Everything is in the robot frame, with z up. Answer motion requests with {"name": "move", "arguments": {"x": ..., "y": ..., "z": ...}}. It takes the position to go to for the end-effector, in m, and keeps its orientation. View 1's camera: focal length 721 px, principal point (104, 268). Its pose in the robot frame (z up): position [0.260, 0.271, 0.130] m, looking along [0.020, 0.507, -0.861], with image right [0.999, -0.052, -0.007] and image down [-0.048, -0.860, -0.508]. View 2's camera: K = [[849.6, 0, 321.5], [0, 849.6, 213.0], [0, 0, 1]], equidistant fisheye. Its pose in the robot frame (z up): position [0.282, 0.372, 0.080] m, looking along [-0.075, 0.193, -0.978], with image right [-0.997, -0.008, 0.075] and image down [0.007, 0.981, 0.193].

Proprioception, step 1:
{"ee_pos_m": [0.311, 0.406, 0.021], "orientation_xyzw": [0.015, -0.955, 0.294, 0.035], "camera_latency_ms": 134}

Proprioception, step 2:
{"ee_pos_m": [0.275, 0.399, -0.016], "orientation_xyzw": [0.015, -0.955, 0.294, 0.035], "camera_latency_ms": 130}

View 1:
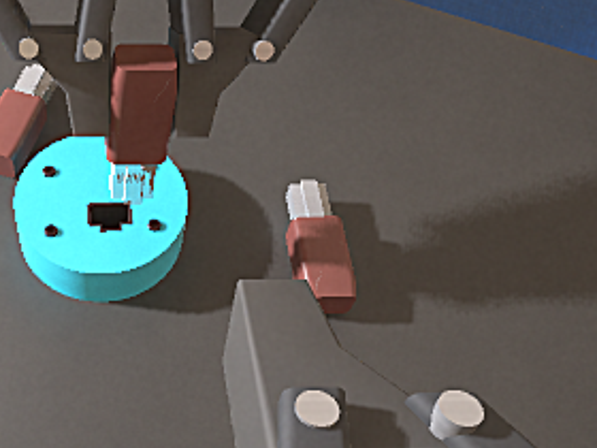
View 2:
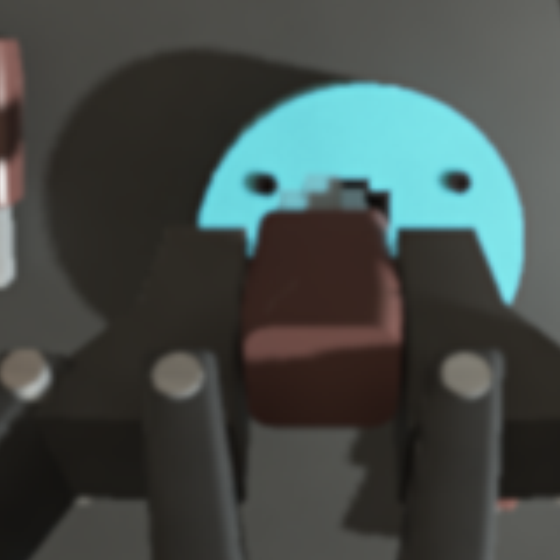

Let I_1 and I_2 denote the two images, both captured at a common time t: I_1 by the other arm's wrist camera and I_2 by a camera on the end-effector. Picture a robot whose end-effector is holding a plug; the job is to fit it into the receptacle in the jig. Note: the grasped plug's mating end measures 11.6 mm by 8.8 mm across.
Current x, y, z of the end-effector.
[0.275, 0.399, -0.016]

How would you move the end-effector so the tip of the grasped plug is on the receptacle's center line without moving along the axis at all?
{"name": "move", "arguments": {"x": 0.269, "y": 0.404, "z": -0.016}}

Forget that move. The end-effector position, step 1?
[0.311, 0.406, 0.021]

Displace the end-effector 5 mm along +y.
{"name": "move", "arguments": {"x": 0.275, "y": 0.404, "z": -0.016}}

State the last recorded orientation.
[0.015, -0.955, 0.294, 0.035]
